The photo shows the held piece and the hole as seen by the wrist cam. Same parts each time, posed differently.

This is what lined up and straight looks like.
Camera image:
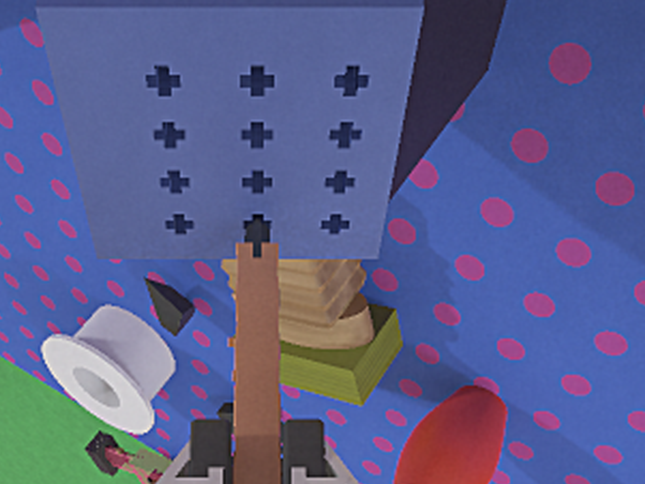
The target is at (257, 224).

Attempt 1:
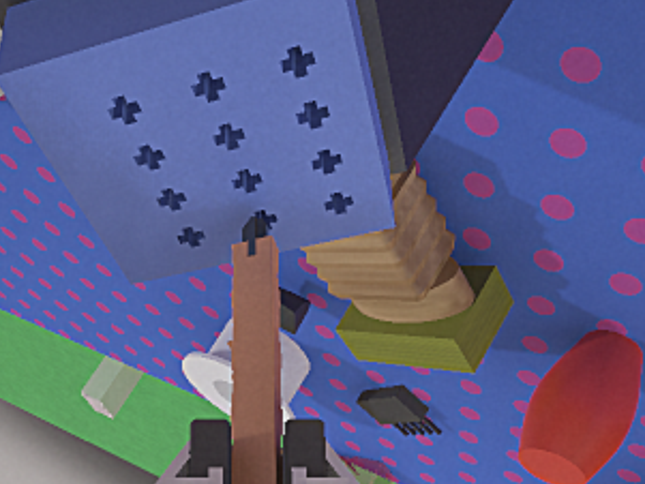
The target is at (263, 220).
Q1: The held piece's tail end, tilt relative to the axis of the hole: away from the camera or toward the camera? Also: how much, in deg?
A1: away, 1°
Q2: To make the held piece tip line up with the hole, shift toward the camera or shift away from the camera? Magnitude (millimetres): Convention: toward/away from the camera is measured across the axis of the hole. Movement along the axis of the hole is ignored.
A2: away, 1.9 mm
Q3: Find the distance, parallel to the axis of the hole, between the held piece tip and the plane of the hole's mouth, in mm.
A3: 2.0 mm

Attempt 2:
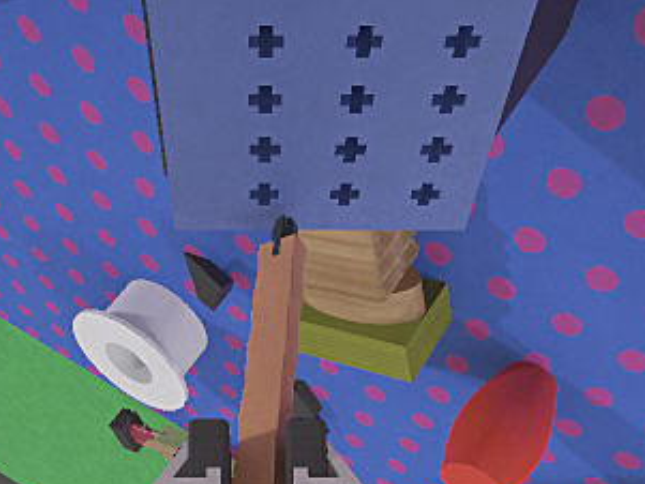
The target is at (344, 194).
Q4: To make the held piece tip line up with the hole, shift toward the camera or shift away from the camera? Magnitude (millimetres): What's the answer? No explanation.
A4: toward, 3.2 mm
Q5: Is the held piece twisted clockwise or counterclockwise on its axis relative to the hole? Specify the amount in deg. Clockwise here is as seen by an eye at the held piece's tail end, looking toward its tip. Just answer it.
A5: counterclockwise, 29°
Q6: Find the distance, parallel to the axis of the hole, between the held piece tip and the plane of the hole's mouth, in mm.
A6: 1.4 mm

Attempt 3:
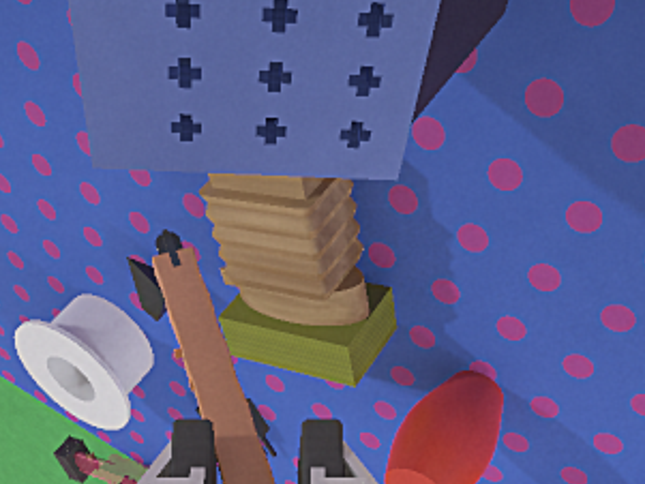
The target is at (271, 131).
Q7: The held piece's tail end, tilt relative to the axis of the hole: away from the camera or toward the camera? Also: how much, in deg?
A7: away, 1°
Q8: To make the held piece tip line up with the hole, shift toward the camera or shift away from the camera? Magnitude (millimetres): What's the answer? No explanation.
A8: toward, 15.8 mm
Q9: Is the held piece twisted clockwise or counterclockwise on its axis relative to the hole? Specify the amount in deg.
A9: counterclockwise, 5°
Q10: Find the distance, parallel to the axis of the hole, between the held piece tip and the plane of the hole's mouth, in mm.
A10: 5.2 mm

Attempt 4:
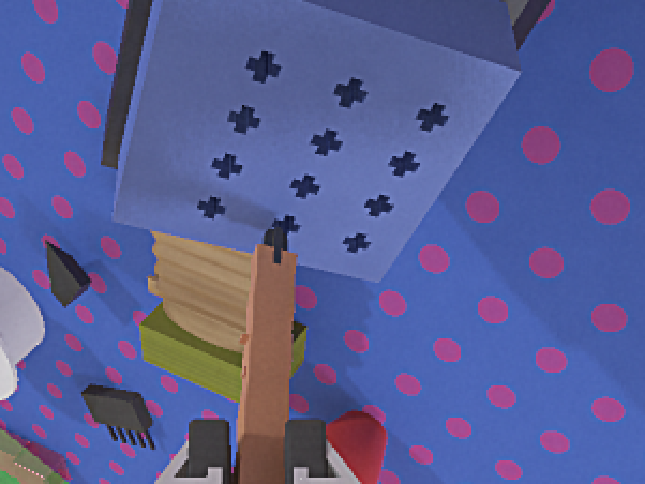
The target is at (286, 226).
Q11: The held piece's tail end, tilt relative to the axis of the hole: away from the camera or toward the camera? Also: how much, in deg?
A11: toward, 2°
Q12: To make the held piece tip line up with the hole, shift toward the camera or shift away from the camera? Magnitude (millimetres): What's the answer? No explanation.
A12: away, 0.1 mm
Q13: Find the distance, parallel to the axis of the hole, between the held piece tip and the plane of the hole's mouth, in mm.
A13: 1.3 mm
